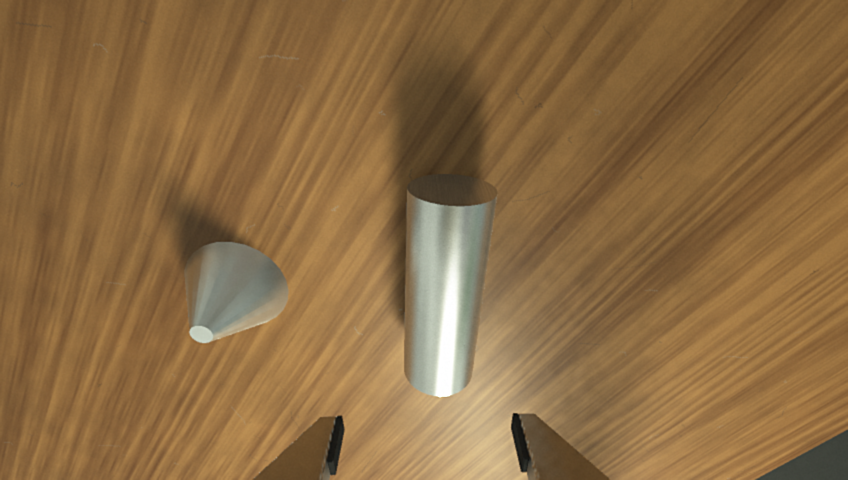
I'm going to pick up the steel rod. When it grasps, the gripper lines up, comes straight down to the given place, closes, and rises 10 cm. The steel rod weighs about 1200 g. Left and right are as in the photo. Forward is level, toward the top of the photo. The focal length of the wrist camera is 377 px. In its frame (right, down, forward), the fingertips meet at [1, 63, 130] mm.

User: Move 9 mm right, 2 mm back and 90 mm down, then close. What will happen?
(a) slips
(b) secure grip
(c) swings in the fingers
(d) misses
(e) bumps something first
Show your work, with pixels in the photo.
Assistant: Open fingertips: [390, 279] and [494, 278]
Their height above the table: 12 mm
Way in: clear.
The fingers overlap it by 30 mm from their tips.
Width at the pads: 42 mm
Once gripped, the pads press on it head-on.
Weight: about 1200 g
Center of mass: [444, 290], 1 mm horizontally from the middle of where it's gripped
The pads can hold that.
Answer: b

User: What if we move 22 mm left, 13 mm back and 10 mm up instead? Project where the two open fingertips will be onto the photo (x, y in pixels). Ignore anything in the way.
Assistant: [277, 474] and [449, 472]
